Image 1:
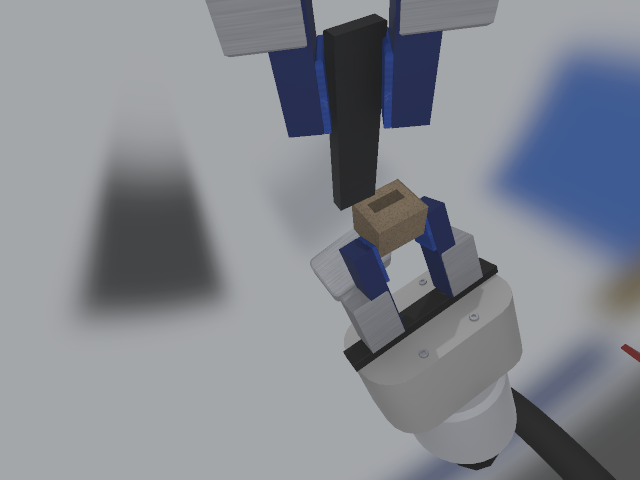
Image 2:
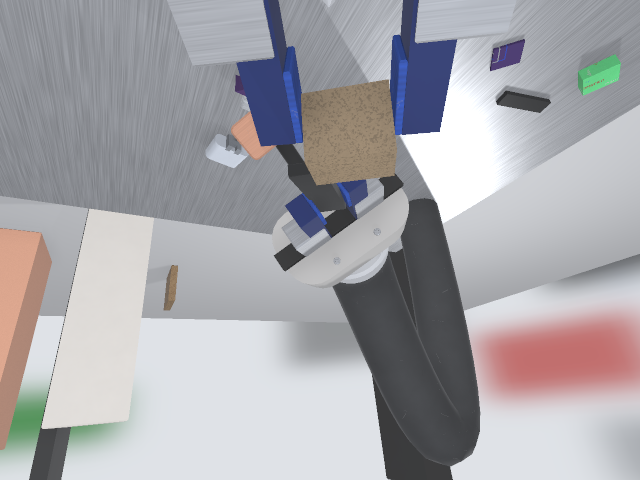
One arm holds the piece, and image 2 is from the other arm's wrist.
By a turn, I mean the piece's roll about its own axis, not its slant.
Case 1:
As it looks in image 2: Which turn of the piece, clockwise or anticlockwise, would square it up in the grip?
Anticlockwise

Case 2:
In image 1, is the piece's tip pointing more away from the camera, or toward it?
Away
